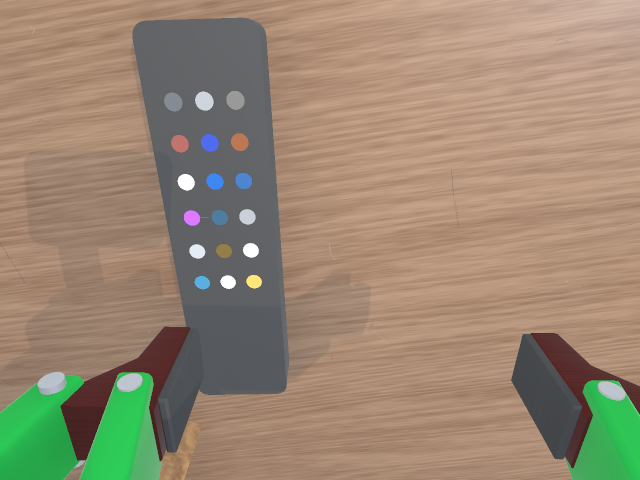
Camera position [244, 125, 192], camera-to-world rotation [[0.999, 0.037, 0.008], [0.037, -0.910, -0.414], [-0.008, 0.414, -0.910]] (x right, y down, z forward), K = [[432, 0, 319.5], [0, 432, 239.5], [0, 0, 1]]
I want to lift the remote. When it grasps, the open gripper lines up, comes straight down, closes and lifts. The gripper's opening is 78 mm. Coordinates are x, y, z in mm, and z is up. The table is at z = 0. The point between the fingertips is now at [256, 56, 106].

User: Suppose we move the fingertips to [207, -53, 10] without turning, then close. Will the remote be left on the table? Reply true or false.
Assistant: true

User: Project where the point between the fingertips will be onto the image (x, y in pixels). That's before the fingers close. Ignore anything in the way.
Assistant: [244, 394]
